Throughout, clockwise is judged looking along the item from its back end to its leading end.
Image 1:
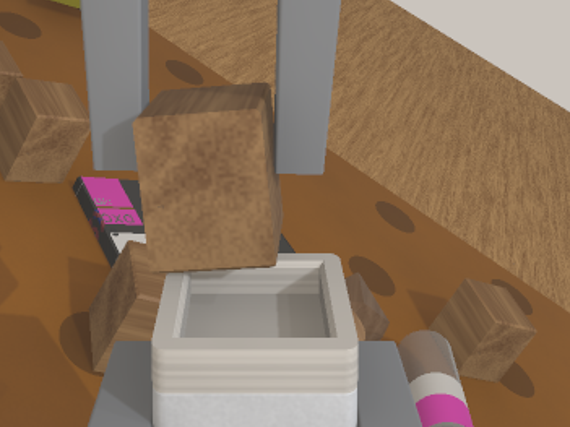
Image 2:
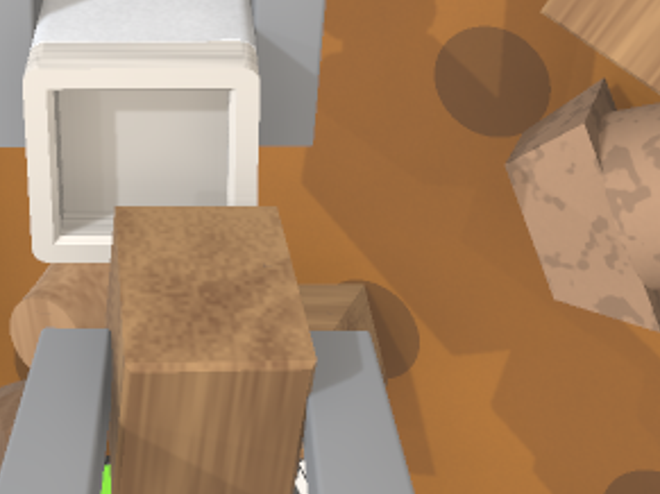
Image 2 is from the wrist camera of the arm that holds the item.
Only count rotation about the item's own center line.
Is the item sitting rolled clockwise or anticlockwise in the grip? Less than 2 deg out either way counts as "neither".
clockwise
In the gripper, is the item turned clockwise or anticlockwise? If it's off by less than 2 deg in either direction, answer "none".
clockwise
